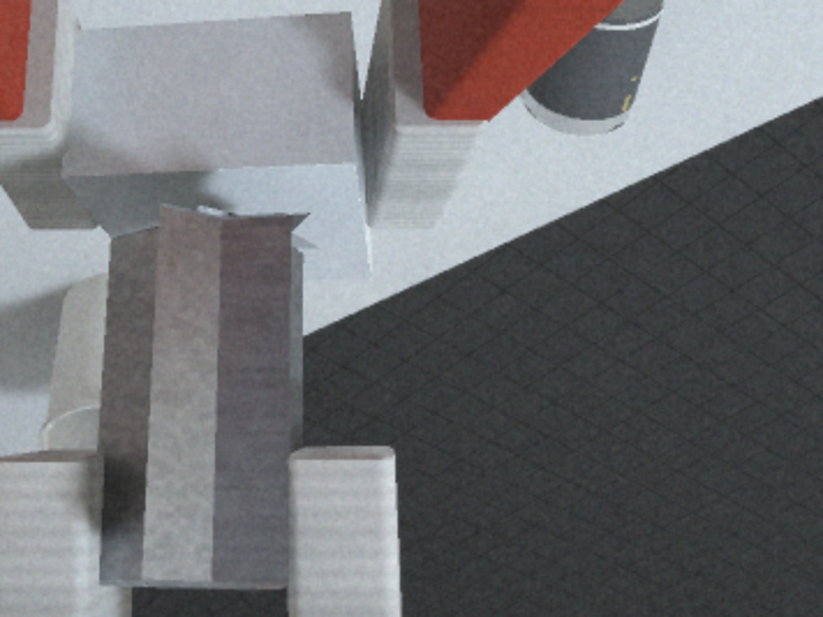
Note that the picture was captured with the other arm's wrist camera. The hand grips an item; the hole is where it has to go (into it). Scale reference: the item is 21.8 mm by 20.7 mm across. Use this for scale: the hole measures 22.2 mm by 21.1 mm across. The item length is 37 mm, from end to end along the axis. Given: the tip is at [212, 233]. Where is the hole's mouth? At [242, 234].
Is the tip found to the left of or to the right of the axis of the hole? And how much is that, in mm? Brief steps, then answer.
Tip at [212, 233], hole at [242, 234]
Gap along the axis ≈ 6.8 mm
Pushed straight in, it lands at [214, 175]
Its miss has a component of 28.8 px left
Scale that way ≈ 8.38 px/mm
Offset = 28.8 / 8.38 = 3.4 mm
So: Left, 3.4 mm
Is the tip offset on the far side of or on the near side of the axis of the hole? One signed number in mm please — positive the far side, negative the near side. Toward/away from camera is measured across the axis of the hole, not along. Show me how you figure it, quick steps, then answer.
Tip at [212, 233], hole at [242, 234]
Gap along the axis ≈ 6.8 mm
Pushed straight in, it lands at [214, 175]
Its miss has a component of 58.3 px to the near side
Scale that way ≈ 2.93 px/mm
Offset = 58.3 / 2.93 = 19.9 mm
So: -19.9
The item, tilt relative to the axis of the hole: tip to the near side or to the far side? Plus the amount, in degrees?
Near side, 1°
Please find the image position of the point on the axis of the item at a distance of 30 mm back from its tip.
[204, 518]
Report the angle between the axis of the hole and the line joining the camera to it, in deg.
71°
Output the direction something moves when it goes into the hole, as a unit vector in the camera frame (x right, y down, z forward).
[0.02, -0.93, 0.36]
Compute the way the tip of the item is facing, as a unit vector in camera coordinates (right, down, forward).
[0.02, -0.94, 0.34]
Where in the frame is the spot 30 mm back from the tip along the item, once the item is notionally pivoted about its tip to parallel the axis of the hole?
[206, 518]
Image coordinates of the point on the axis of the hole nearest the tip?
[241, 285]
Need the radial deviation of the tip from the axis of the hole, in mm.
20.2 mm
